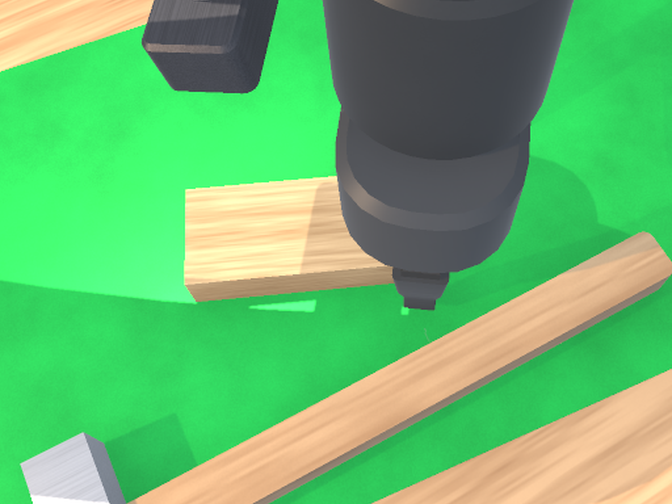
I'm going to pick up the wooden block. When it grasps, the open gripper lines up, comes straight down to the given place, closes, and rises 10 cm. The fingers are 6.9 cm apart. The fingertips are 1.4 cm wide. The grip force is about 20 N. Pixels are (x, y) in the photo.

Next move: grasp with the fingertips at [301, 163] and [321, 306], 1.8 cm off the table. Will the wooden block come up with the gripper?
Yes.
